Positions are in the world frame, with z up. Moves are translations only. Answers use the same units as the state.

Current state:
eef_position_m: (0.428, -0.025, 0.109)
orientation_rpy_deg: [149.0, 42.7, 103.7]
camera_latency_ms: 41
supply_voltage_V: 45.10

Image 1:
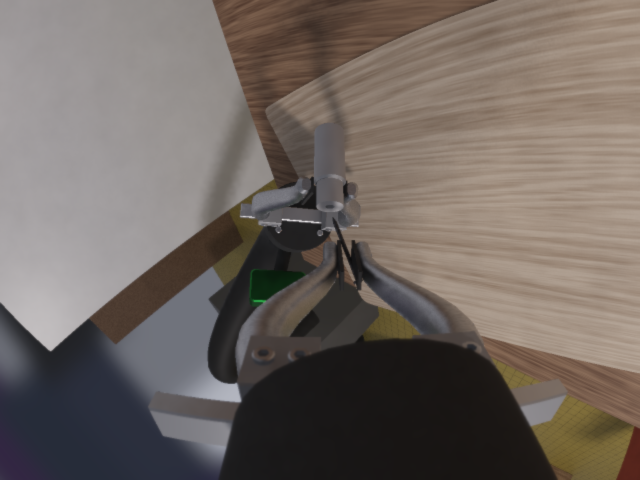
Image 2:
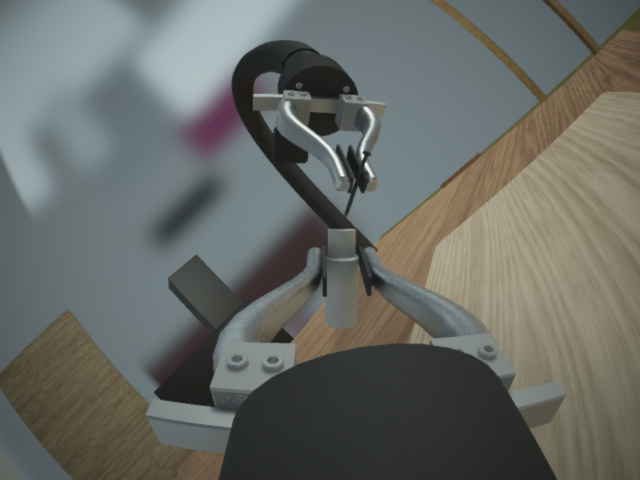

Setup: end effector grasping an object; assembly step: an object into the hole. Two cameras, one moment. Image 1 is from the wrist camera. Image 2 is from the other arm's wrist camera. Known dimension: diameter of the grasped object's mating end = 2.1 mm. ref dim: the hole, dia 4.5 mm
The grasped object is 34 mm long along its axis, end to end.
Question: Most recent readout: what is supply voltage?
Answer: 45.10 V
